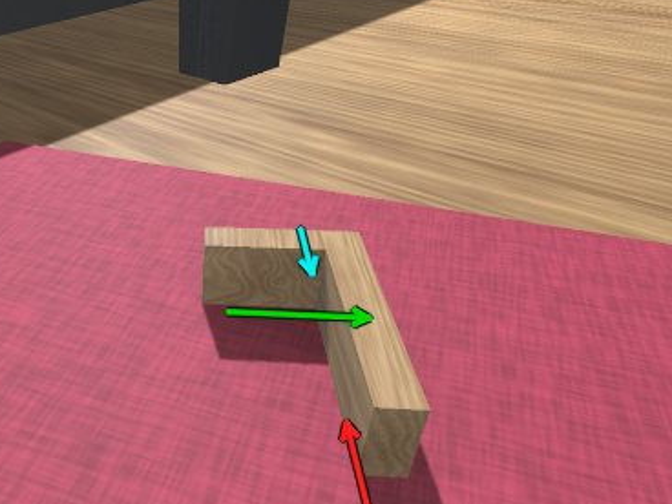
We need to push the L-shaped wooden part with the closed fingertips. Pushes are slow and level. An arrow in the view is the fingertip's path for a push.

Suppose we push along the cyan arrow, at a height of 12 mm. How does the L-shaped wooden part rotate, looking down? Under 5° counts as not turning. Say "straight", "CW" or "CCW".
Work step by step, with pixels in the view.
The push goes from [300, 229] to [312, 273].
In the view, it goes mostly down.
The center of mass is at [323, 312].
The push's line passes through the center of mass.
Pushing down, through the center of mass, slides it with almost no turn.
Answer: straight
